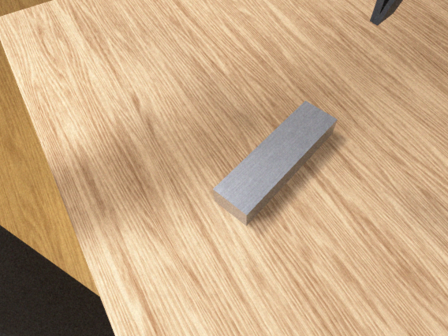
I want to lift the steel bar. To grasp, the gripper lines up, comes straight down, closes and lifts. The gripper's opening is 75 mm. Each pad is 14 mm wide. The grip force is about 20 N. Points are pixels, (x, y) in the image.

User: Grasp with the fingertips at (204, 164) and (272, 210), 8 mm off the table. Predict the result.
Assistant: It swings in the fingers, since they grip too far from its center of mass.
